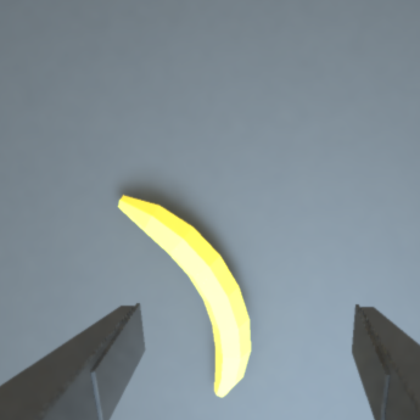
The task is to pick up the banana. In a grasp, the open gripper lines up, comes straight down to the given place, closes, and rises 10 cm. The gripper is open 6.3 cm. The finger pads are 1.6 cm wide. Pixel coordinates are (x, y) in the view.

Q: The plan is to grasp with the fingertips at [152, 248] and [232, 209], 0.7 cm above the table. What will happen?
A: It's held firmly, and lifts cleanly.
